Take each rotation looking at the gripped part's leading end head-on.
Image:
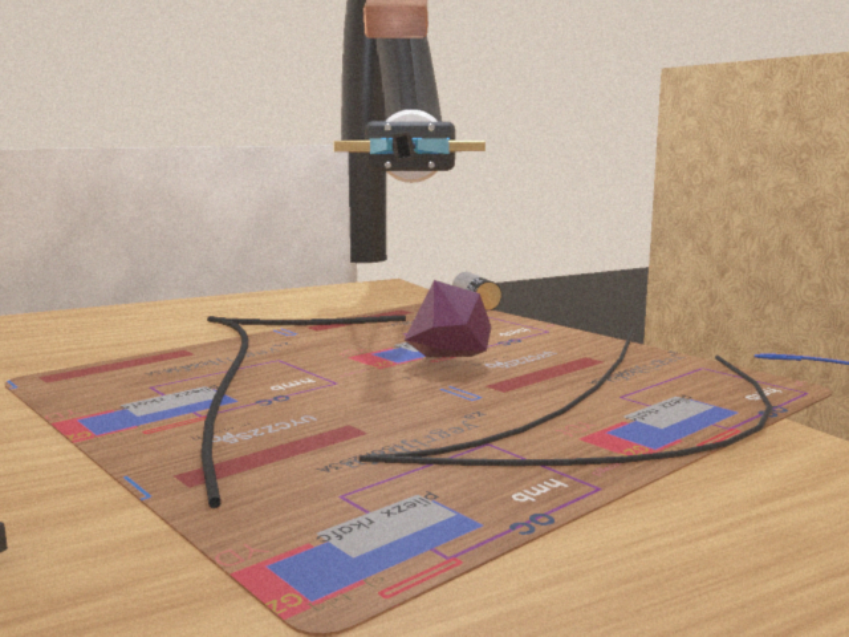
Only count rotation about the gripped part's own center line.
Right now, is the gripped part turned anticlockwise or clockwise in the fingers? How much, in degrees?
9 degrees anticlockwise
